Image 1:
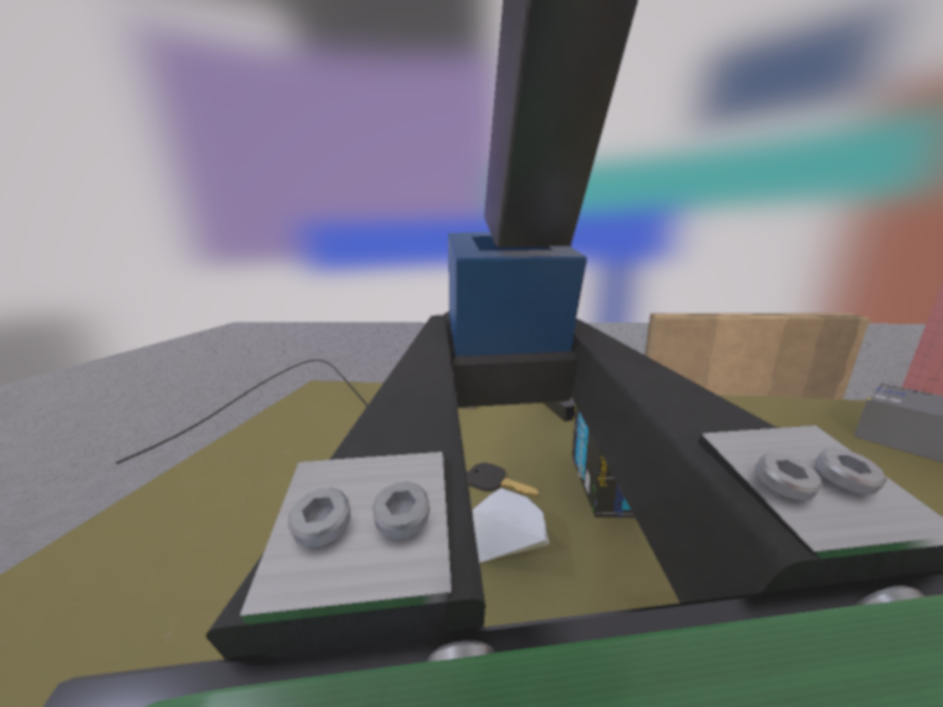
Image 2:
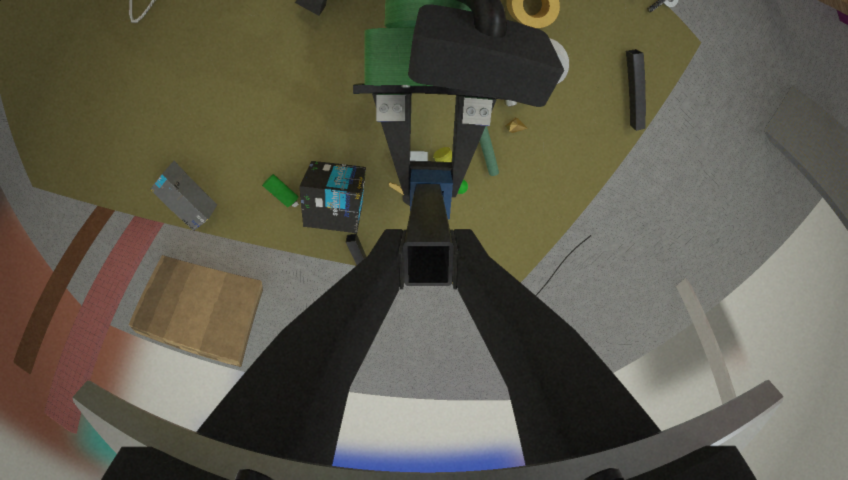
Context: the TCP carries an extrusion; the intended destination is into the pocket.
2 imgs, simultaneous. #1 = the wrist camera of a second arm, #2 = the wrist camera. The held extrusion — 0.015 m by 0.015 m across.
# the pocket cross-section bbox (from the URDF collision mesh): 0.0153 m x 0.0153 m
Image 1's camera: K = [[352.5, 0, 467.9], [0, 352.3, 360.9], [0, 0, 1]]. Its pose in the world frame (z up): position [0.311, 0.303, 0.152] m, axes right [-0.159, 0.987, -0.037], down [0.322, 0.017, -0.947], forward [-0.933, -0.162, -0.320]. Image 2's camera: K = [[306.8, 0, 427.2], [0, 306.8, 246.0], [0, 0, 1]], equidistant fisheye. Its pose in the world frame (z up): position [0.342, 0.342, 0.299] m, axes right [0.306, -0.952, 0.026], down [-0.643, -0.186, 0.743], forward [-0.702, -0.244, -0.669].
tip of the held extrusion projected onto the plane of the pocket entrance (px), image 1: [523, 248]
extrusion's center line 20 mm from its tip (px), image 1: [546, 110]
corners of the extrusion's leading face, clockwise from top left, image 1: [482, 215], [549, 215], [573, 246], [496, 247]
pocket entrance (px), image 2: [430, 201]
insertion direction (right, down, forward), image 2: [-0.01, -0.59, 0.81]
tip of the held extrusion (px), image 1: [525, 230]

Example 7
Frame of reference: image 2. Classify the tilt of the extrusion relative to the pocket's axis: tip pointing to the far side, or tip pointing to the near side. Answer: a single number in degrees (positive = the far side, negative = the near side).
13.8

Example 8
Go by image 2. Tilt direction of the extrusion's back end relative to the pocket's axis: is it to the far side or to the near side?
near side

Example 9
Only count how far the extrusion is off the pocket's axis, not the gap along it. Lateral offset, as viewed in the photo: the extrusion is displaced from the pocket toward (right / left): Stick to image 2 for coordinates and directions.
Left

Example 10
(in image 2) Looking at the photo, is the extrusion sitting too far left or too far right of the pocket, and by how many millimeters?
Too far left, 1.6 mm
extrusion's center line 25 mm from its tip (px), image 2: [428, 206]

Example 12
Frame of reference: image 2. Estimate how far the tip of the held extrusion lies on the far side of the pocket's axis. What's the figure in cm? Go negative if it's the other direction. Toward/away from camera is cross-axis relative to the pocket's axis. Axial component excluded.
-0.57

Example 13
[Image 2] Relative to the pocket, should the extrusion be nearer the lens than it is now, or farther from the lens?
Farther
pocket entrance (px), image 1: [509, 242]
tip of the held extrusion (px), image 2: [428, 196]
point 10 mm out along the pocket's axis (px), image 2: [431, 209]

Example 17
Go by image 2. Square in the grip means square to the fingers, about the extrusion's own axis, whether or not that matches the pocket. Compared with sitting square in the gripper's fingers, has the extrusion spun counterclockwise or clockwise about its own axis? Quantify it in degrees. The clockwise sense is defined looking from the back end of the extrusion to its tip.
0.0 degrees
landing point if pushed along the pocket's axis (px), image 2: [428, 193]

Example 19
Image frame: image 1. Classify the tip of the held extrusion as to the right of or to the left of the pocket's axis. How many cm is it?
0.32 cm right

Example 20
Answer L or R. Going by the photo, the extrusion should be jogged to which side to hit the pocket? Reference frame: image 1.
L
